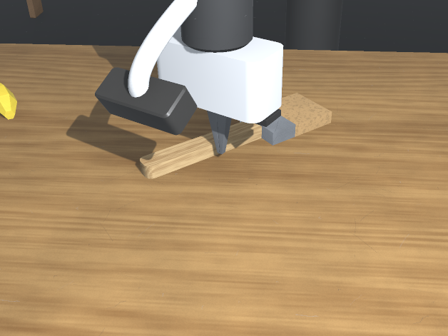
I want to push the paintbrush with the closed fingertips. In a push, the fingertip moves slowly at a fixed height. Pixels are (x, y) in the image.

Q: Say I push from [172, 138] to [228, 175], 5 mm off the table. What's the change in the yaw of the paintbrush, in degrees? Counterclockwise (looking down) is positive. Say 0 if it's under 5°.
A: 31

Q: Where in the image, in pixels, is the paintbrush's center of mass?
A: [254, 128]

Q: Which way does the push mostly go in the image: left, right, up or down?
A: right
